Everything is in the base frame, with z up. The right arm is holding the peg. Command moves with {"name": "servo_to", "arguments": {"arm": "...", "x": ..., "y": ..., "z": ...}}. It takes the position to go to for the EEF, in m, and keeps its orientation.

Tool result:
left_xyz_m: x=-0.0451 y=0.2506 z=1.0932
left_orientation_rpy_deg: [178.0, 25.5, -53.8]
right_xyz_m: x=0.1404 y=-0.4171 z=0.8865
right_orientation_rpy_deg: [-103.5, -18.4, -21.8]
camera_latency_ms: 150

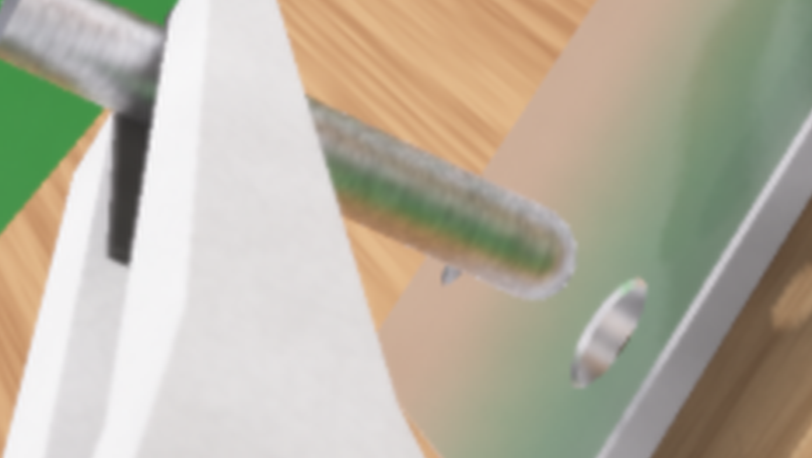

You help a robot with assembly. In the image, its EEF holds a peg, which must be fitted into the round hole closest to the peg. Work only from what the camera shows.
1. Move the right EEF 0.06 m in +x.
{"name": "servo_to", "arguments": {"arm": "right", "x": 0.2004, "y": -0.4171, "z": 0.8865}}
